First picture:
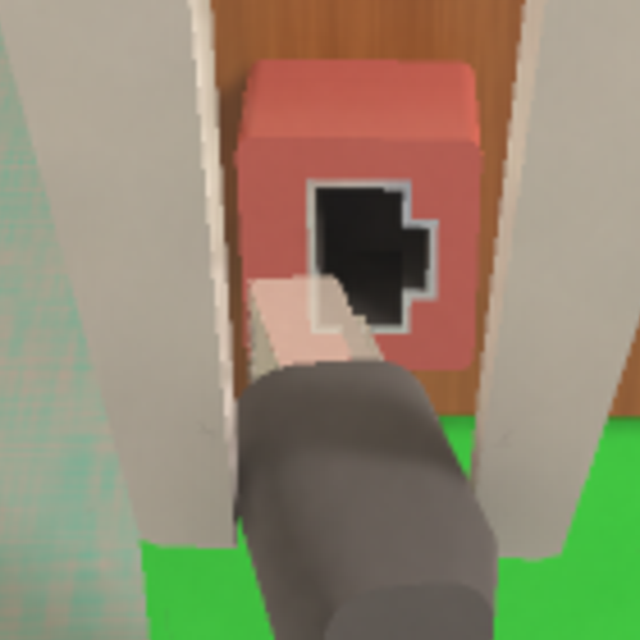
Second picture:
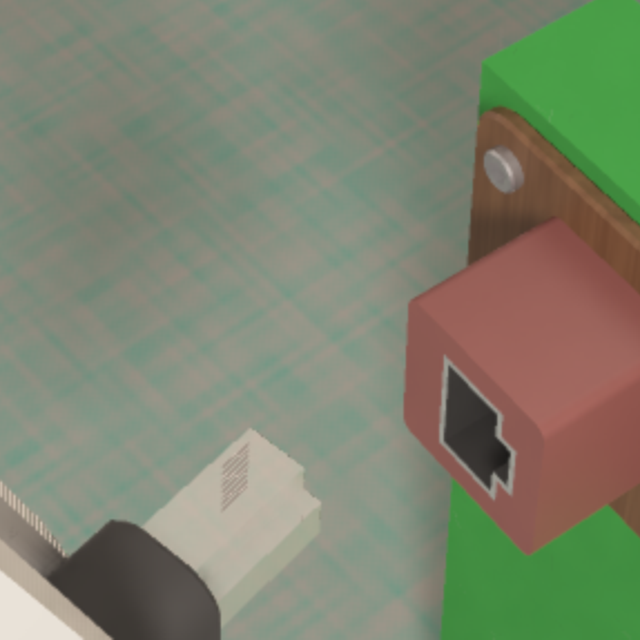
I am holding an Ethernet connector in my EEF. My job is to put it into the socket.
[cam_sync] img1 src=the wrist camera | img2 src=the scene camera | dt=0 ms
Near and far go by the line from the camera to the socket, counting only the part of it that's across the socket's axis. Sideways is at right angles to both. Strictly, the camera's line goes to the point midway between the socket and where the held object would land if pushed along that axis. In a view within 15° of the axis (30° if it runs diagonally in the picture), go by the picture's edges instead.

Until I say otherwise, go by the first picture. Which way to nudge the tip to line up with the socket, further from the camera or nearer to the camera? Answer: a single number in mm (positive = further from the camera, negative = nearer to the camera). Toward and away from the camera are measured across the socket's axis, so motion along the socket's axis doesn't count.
1.2
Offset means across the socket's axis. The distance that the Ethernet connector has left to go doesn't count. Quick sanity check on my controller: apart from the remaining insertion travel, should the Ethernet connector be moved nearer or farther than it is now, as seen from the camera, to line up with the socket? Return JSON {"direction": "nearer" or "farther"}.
{"direction": "farther"}
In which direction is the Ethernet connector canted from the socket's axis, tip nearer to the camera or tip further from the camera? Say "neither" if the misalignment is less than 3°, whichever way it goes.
neither
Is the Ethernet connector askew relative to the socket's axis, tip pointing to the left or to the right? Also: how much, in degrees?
Left, 12°
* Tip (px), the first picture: (291, 348)
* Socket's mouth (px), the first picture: (359, 258)
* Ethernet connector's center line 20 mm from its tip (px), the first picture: (342, 483)
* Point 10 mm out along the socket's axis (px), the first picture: (357, 313)
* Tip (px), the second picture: (277, 482)
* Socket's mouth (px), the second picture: (470, 428)
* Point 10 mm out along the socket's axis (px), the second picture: (387, 479)
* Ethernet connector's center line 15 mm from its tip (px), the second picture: (166, 585)
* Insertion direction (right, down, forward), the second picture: [0.81, -0.42, 0.41]
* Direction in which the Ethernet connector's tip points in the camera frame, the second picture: [0.66, -0.53, 0.53]
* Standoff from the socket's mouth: 19.1 mm
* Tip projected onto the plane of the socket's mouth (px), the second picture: (438, 384)
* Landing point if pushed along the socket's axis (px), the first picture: (300, 240)
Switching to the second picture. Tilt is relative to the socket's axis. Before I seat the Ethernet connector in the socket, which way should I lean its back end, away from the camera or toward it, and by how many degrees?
Away from the camera, by 6 degrees.
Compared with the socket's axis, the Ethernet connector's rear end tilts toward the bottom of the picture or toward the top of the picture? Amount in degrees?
Down, 11°
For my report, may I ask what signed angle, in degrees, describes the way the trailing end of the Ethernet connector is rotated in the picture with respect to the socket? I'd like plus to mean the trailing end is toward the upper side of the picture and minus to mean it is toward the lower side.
-11°
